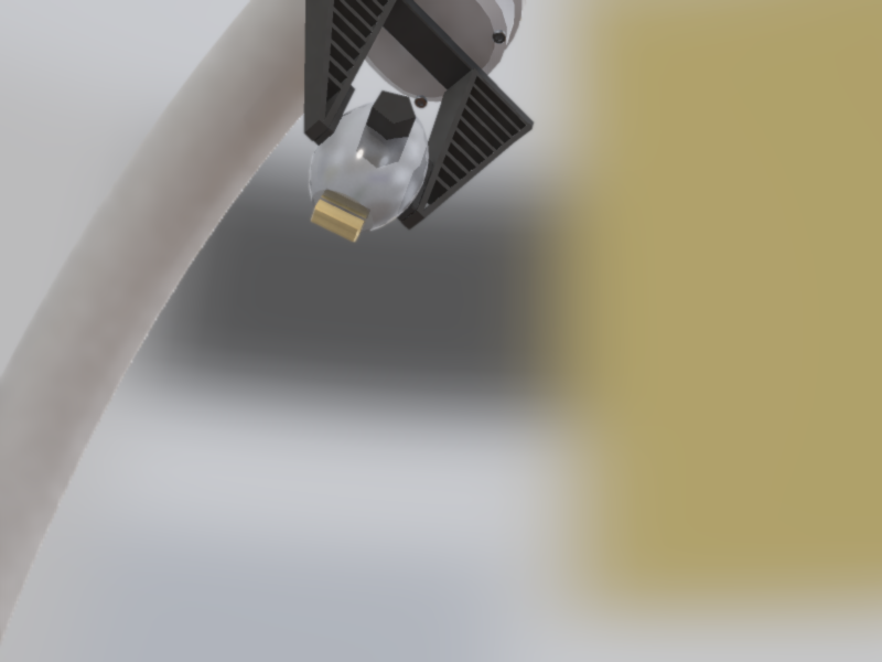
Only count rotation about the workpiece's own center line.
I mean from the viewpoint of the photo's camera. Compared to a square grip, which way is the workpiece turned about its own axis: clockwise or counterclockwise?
counterclockwise

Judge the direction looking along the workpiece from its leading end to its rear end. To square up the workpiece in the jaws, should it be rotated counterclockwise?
no
